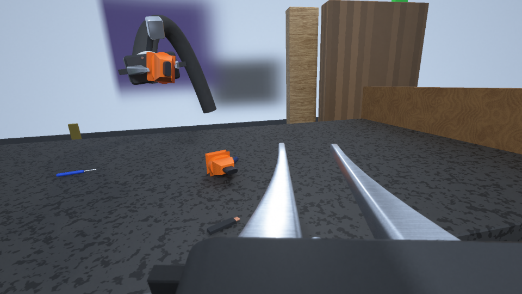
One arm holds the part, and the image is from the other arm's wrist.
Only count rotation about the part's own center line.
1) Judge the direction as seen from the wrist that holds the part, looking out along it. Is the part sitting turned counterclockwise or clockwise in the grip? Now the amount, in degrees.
15° counterclockwise
